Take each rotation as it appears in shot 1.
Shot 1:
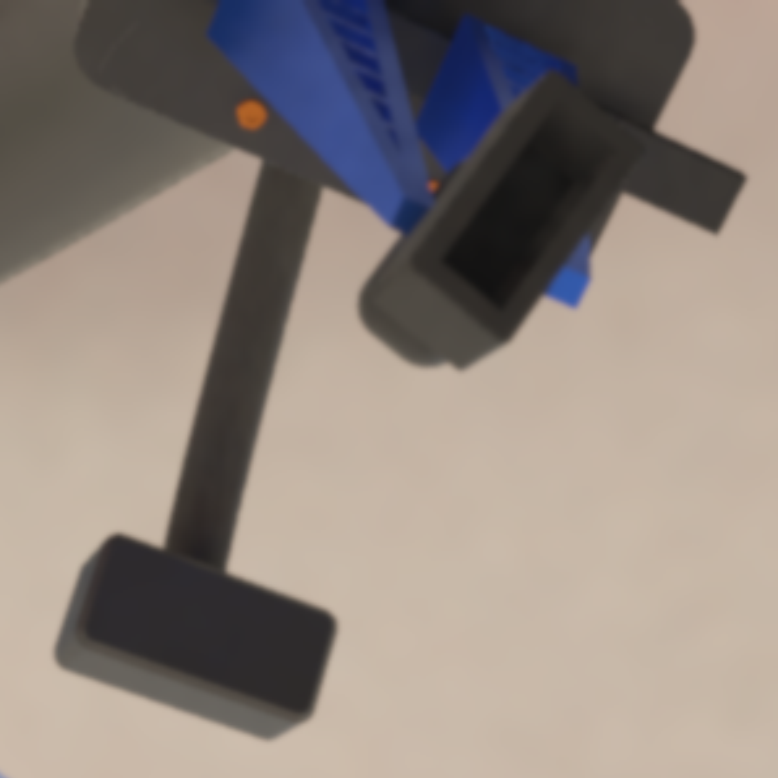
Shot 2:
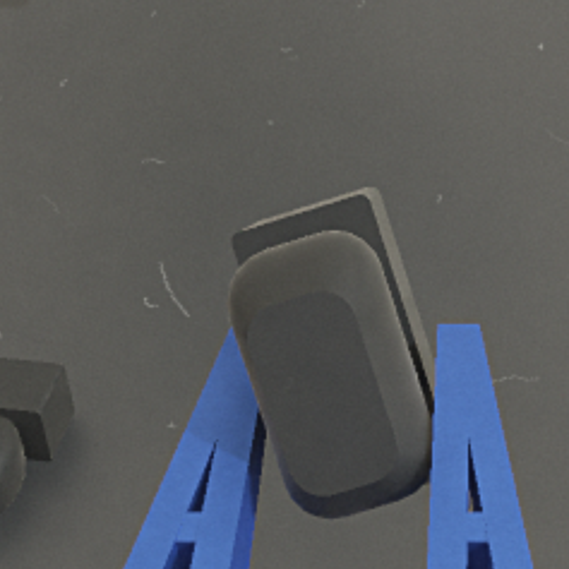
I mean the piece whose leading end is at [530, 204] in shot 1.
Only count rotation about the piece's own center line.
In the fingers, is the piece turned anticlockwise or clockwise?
Clockwise
